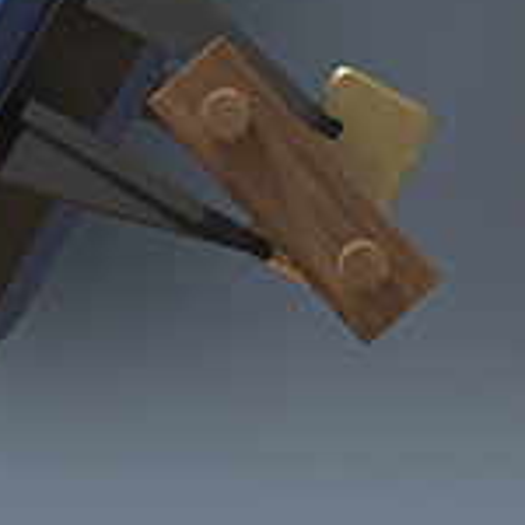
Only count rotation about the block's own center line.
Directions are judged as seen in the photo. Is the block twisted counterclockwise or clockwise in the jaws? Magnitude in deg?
Clockwise, 18°
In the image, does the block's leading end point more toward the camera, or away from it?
Toward
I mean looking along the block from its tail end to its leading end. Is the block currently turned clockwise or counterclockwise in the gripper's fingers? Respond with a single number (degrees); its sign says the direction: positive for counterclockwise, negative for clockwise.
18
